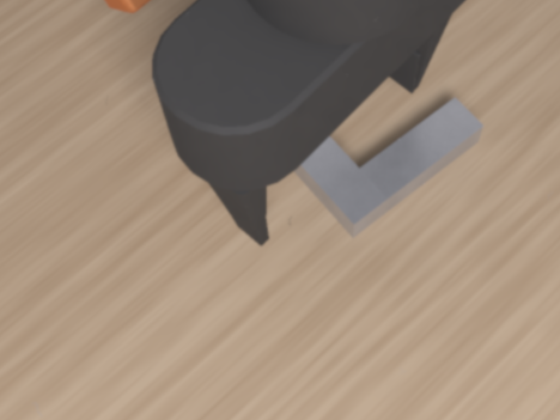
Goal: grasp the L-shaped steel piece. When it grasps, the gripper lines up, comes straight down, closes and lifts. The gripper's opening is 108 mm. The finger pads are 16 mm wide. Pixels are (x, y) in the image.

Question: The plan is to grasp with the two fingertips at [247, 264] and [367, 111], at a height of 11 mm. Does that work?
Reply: Yes
